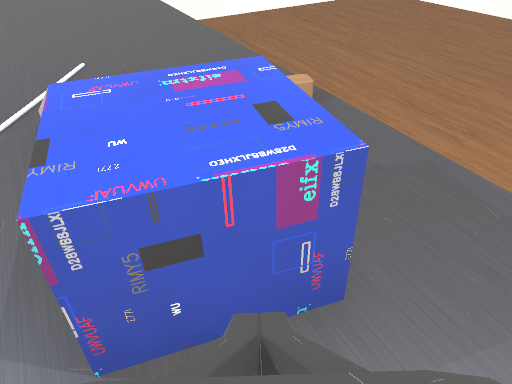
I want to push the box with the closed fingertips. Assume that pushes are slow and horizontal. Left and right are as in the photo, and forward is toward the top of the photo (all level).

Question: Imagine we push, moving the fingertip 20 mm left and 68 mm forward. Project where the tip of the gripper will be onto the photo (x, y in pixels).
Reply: (216, 210)

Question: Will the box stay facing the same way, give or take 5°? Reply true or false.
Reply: true

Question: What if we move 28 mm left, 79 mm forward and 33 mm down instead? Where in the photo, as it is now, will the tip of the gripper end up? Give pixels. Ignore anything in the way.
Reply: (208, 246)

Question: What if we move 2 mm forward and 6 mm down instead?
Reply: (260, 341)
